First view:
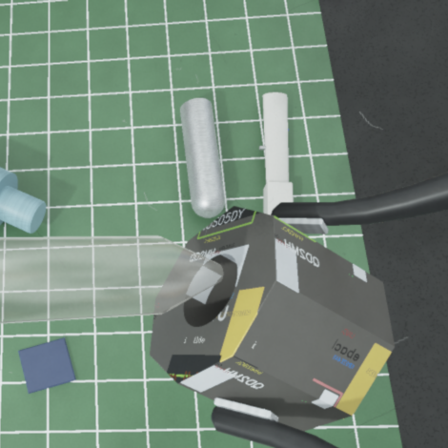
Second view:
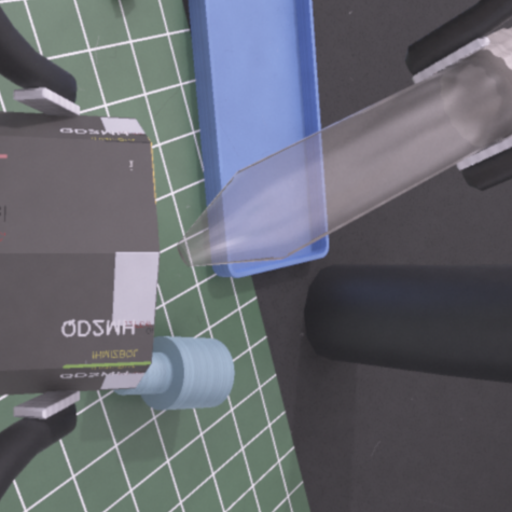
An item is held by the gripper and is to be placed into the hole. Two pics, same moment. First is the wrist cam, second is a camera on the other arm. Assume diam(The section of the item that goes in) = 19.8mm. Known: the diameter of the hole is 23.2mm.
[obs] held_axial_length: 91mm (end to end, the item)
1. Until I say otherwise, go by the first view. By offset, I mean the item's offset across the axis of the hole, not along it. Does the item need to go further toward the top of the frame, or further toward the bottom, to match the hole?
Further toward the bottom
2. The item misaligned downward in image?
No
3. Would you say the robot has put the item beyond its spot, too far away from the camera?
No
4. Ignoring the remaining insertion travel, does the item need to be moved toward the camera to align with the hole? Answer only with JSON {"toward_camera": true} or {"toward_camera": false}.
{"toward_camera": false}
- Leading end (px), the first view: (217, 273)
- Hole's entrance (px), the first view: (209, 289)
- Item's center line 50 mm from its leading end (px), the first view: (36, 279)
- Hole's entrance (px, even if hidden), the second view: (136, 253)
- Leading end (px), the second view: (183, 255)
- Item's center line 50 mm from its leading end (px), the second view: (383, 150)
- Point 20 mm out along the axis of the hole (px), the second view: (229, 253)
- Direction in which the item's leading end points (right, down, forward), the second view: [-0.85, 0.45, -0.29]
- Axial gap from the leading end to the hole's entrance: 7.2 mm
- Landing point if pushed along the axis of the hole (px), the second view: (146, 255)
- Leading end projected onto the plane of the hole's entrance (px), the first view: (238, 284)
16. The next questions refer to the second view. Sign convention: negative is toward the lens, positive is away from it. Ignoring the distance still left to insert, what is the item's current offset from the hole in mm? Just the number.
-12.7
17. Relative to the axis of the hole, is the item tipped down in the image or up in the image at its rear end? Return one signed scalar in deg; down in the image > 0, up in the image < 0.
-27
